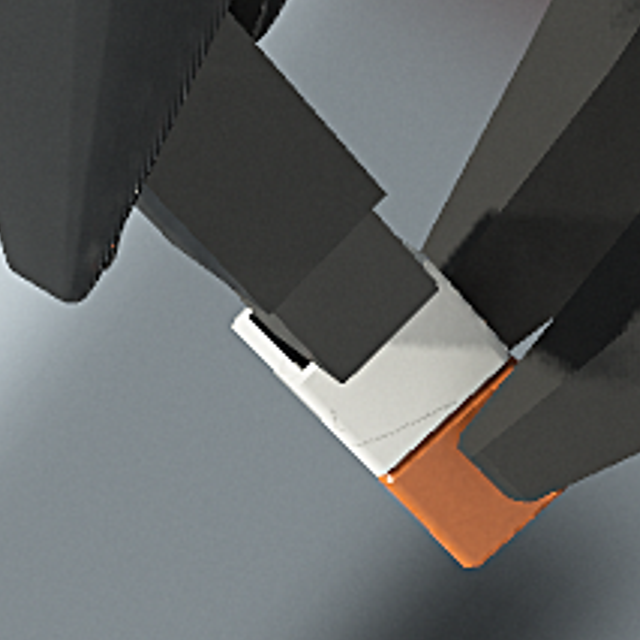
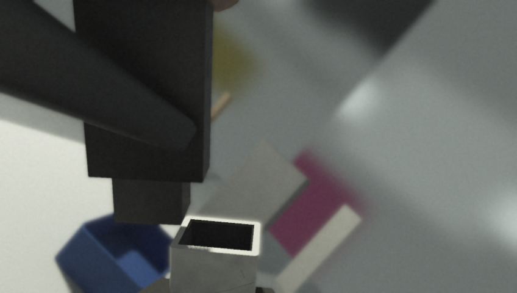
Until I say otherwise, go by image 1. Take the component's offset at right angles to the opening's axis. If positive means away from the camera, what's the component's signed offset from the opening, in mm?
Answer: -14.2 mm
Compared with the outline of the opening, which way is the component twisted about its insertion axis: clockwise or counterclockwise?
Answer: It's twisted counterclockwise.
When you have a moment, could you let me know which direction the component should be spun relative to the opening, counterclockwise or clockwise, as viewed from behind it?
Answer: Clockwise
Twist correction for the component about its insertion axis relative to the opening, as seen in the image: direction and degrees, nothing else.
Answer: clockwise 3.0°
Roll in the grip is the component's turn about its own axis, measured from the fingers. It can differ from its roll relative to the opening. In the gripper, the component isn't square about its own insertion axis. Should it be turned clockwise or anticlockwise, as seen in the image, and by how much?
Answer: anticlockwise, 26.2°
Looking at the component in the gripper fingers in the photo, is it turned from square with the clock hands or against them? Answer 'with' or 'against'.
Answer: with
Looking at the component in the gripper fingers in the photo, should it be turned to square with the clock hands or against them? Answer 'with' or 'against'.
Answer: against
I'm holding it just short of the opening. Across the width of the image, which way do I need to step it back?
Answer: To the left.
